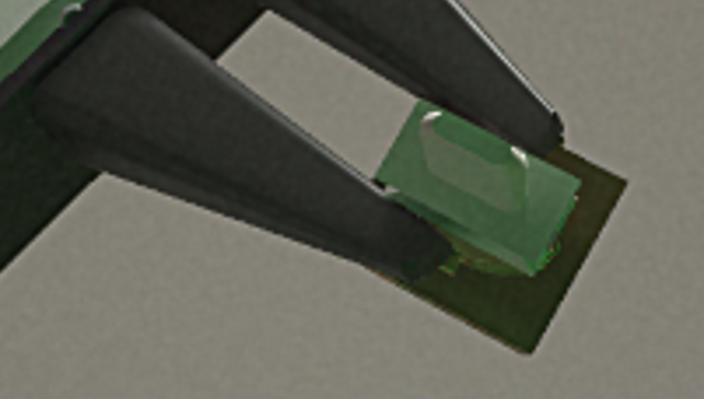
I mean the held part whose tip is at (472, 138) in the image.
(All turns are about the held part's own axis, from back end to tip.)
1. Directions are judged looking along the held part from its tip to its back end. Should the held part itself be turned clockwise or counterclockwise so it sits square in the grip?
Clockwise
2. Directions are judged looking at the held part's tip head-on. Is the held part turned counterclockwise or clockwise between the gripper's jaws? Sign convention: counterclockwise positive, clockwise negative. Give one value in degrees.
14
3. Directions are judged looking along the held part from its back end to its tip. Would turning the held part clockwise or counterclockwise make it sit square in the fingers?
Counterclockwise
